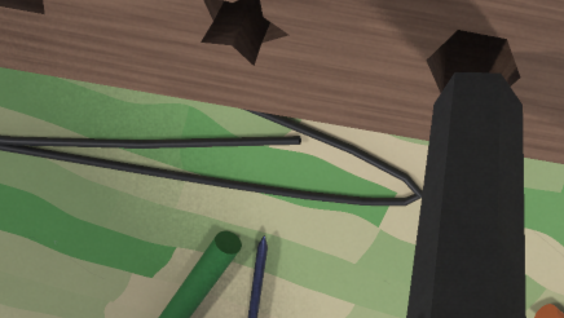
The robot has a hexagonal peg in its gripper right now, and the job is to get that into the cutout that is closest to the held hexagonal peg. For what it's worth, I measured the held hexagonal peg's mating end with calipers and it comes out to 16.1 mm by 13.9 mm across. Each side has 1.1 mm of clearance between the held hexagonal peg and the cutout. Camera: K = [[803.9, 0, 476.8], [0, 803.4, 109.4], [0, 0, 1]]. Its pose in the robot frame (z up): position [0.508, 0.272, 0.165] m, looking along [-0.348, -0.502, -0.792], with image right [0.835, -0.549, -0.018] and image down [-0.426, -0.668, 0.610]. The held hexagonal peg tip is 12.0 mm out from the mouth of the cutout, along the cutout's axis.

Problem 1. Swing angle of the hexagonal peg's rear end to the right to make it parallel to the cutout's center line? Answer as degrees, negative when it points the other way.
1
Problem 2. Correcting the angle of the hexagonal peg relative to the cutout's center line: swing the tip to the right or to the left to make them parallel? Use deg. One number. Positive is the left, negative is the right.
1
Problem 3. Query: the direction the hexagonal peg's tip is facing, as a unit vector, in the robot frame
[0.01, -0.01, -1.00]
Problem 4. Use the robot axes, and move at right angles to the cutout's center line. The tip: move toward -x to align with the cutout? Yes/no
Yes
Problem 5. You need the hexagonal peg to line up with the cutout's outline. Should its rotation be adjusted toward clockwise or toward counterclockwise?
It should be adjusted toward clockwise.
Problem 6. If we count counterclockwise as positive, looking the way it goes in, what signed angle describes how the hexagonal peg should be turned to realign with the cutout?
-13°
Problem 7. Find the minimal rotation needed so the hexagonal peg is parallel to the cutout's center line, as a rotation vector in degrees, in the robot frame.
[1, 1, 0]
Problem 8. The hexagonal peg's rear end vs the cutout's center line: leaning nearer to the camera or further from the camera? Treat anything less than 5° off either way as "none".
none
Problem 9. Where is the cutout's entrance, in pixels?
(473, 68)
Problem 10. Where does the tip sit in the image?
(478, 104)
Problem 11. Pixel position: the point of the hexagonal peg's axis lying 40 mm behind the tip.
(468, 275)
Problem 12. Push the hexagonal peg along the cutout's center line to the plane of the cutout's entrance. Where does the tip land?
(479, 66)
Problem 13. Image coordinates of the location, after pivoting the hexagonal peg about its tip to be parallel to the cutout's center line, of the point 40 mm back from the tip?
(473, 275)
